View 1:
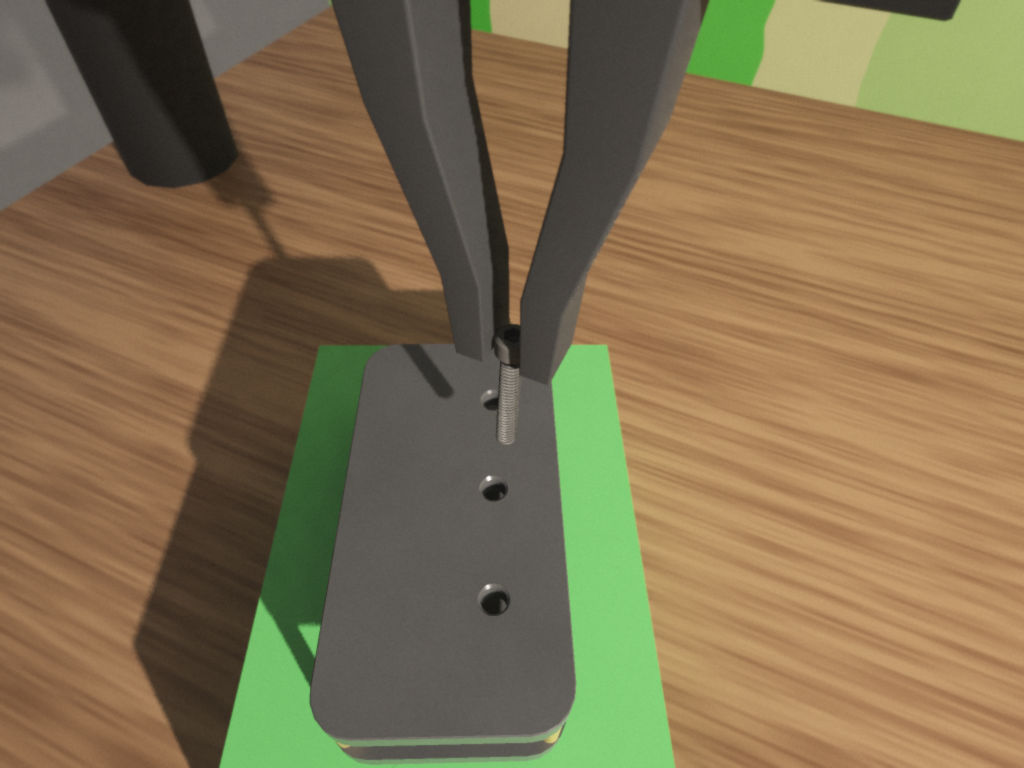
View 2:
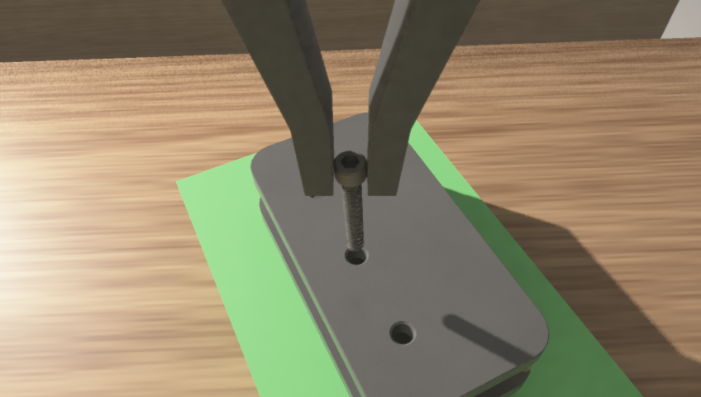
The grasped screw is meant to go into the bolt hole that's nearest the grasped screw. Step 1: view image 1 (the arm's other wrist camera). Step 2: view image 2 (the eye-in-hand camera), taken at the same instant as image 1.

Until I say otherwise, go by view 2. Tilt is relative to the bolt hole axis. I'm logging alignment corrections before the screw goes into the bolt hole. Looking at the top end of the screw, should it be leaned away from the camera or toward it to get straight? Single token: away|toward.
away
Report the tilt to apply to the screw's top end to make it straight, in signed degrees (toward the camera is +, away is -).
-2°
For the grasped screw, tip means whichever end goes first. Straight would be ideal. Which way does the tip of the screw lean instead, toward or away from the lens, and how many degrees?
Away from the lens, 2°
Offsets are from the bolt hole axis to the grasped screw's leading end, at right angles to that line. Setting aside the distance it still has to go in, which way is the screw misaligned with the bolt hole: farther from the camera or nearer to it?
Nearer
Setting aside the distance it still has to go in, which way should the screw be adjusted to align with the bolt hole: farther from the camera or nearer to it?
Farther
